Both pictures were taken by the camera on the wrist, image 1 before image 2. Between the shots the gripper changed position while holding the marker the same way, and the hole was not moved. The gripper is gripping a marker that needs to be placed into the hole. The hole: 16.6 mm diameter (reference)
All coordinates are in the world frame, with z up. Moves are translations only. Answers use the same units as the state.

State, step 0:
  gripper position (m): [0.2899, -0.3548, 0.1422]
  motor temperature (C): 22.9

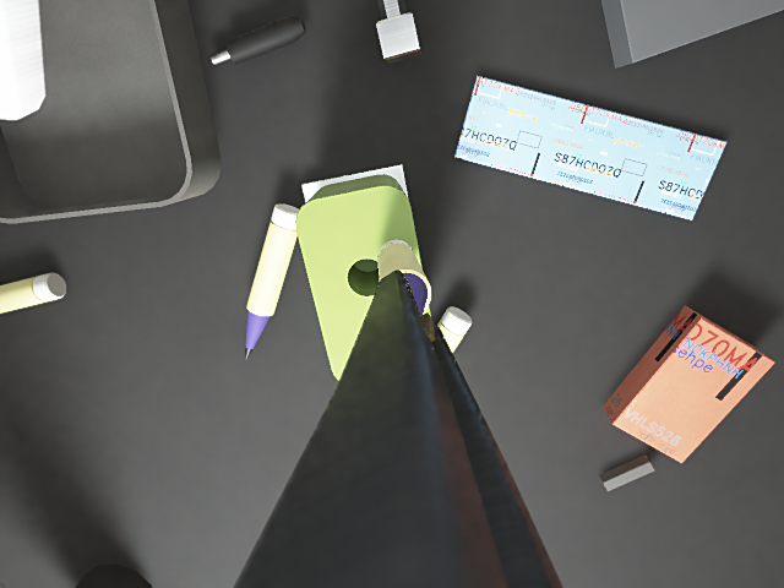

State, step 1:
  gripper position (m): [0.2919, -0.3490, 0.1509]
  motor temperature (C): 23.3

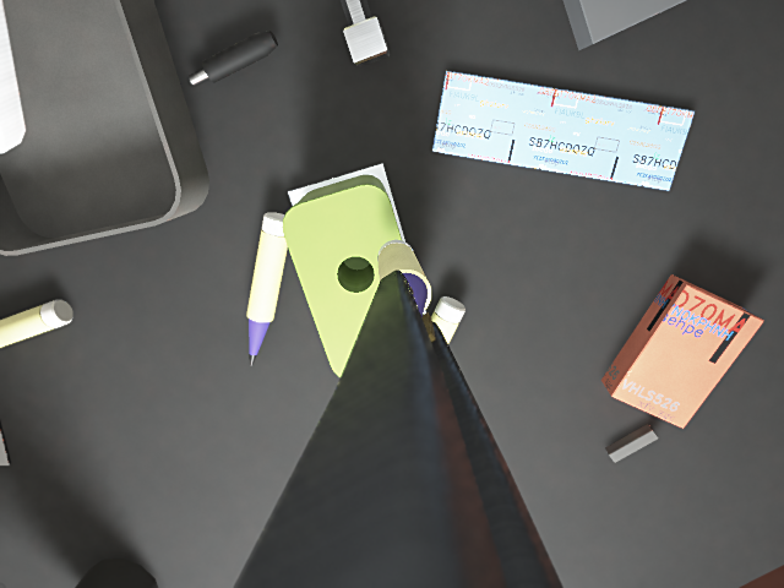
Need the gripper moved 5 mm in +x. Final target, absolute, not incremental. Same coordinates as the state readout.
[0.2969, -0.3490, 0.1509]
